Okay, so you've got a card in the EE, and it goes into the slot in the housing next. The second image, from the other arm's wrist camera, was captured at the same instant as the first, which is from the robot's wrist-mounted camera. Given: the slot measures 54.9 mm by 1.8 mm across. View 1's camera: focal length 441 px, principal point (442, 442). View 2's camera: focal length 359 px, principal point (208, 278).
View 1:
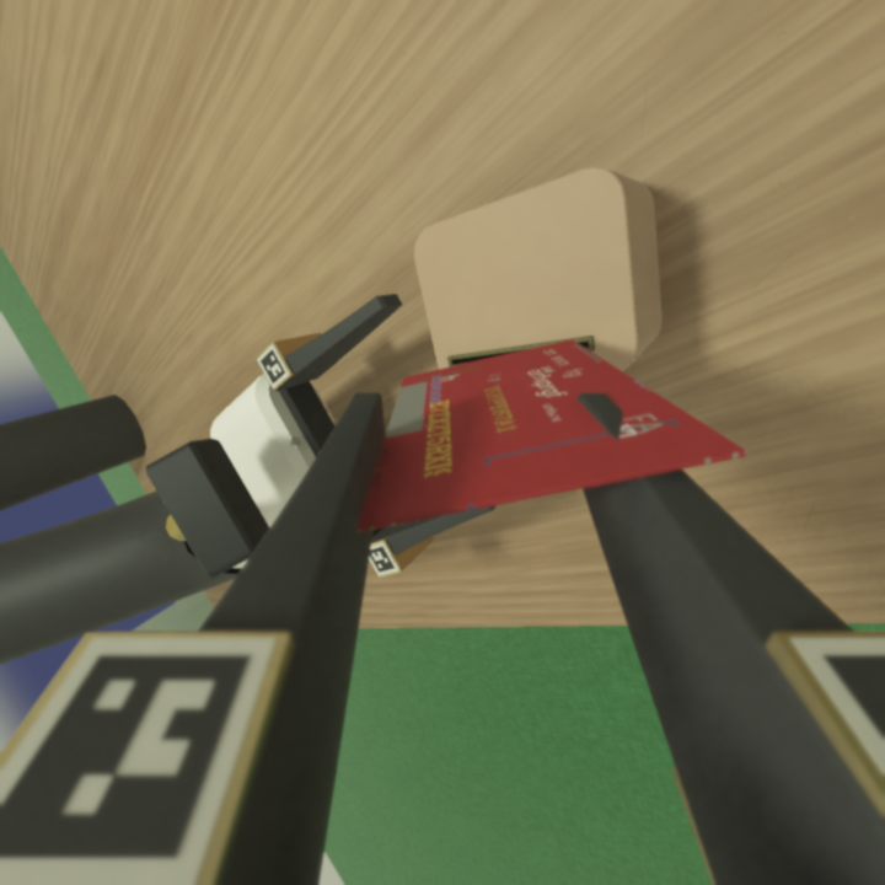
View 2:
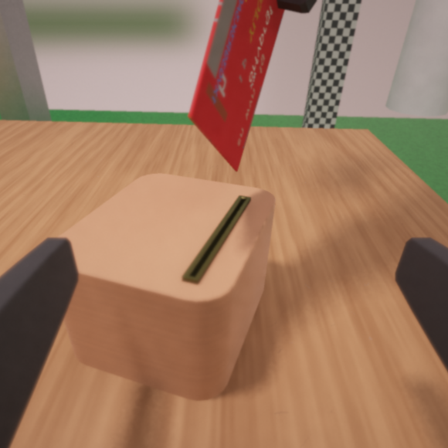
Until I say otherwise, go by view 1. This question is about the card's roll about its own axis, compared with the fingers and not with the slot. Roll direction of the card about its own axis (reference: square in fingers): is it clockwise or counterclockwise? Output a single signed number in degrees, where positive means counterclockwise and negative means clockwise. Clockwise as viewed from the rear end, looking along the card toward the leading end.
12.8

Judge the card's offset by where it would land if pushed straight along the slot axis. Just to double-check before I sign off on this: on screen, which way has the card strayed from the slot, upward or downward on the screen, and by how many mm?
Upward, 2.2 mm

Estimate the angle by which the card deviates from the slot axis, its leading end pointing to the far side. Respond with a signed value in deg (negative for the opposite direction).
30.5

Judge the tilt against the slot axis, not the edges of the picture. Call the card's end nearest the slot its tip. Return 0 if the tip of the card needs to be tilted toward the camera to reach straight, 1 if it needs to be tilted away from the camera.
0

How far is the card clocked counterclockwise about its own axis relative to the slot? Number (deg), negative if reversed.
-1.2

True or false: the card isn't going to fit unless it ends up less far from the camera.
False

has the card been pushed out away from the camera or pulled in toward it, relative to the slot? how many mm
pulled in toward the camera, 4.1 mm

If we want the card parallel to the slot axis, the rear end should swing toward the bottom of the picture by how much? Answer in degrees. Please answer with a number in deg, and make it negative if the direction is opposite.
-13.8

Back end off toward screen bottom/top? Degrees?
Toward screen bottom, 13.8°
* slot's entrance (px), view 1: (512, 354)
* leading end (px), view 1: (486, 359)
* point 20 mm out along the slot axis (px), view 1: (487, 367)
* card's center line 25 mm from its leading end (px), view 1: (495, 380)
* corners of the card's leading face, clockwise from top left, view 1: (408, 376), (567, 340), (567, 343), (408, 378)
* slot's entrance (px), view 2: (222, 230)
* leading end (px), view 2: (218, 151)
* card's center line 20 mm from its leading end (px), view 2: (237, 84)
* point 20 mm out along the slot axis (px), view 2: (224, 172)
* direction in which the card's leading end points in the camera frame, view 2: [-0.28, 0.95, 0.13]
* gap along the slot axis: 0.0252 m
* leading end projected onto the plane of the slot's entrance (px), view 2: (216, 224)
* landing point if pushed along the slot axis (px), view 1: (519, 344)

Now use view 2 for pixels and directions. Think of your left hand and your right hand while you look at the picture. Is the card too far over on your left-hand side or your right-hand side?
It's too far over on the left-hand side.

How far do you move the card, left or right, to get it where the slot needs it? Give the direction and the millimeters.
2.1 mm right
